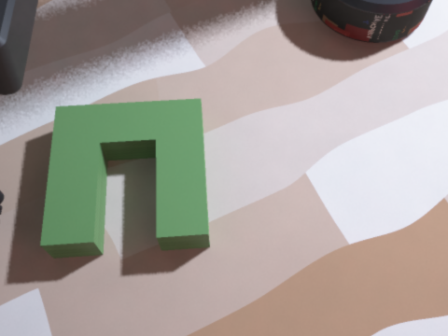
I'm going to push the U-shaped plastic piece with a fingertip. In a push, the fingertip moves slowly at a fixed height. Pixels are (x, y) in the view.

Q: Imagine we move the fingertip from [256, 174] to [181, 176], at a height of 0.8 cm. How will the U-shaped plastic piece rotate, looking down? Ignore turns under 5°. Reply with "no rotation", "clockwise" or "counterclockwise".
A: no rotation
